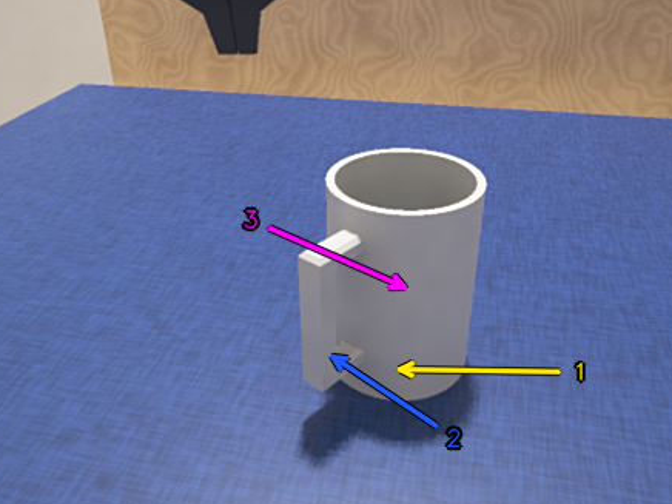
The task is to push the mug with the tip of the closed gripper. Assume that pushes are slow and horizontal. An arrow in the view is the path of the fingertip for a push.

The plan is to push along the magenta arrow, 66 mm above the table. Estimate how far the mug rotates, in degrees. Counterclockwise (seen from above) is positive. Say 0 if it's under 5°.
60
